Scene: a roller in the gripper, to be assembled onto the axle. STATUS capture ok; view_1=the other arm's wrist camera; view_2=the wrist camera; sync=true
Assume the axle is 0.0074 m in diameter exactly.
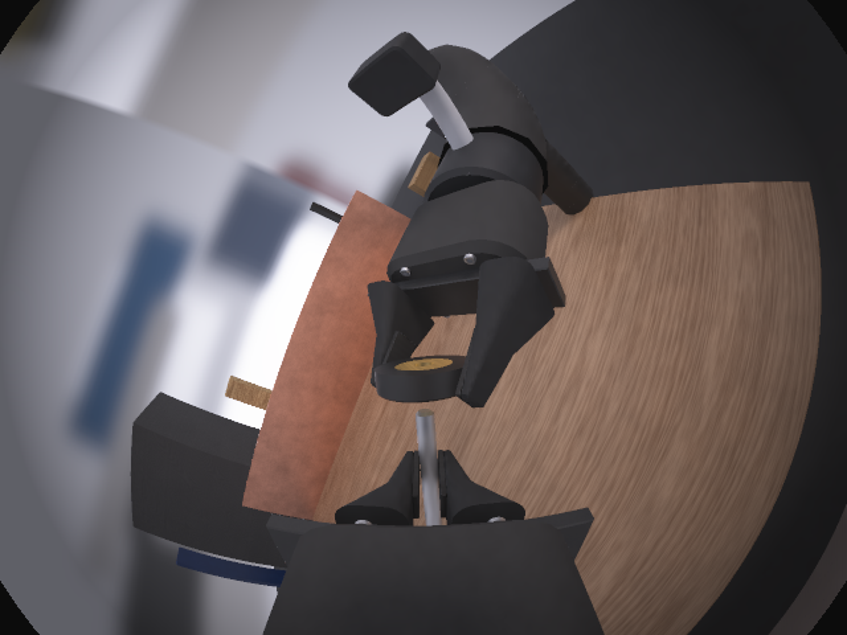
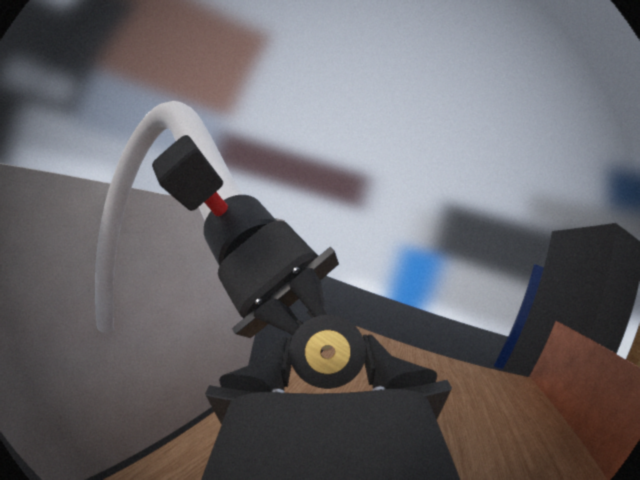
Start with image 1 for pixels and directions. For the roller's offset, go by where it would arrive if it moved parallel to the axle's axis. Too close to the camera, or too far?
Too far.

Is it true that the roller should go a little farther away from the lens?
No

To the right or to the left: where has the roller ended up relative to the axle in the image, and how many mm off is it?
To the right, 1.4 mm

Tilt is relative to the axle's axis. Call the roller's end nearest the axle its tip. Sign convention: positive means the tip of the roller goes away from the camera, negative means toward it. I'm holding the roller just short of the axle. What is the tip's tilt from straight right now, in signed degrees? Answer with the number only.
2

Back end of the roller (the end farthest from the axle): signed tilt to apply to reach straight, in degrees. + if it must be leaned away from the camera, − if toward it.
2°
